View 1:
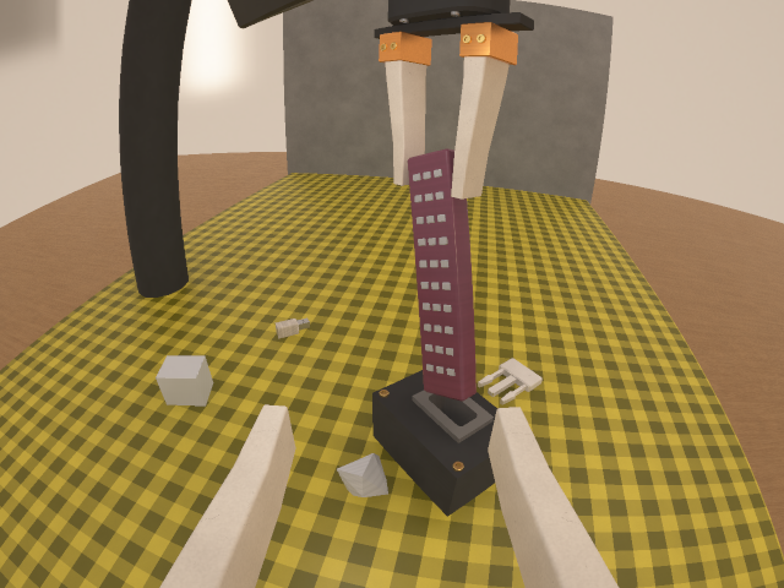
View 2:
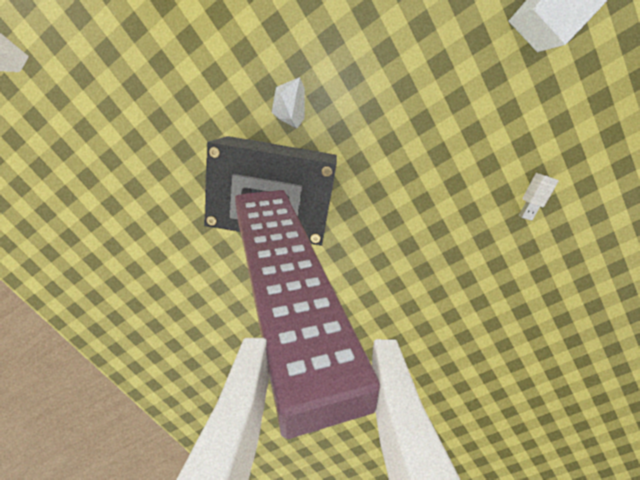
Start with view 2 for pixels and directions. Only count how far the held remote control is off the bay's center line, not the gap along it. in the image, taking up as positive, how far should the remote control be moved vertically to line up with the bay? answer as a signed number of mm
-4.3 mm
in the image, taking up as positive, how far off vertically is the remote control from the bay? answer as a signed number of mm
+4.3 mm
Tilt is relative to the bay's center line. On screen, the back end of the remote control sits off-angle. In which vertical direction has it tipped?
Down
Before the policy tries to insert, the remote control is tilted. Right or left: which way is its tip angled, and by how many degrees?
Left, 19.6 degrees
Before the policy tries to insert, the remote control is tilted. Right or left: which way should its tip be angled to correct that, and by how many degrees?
Right, 19.6 degrees
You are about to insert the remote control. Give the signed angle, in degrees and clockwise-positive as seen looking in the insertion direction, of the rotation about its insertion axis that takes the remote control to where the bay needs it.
+9.8°
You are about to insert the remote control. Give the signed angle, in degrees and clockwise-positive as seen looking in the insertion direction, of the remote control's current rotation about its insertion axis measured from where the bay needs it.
-9.8°
